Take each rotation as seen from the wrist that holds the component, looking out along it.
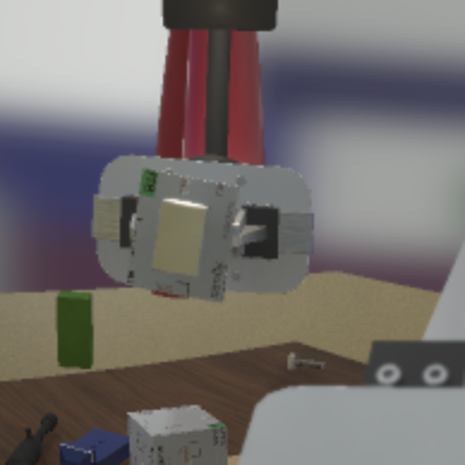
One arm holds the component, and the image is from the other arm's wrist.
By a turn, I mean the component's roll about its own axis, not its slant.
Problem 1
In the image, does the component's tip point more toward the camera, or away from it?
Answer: toward

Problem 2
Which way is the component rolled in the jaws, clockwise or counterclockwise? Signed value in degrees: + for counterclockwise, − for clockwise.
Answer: 6
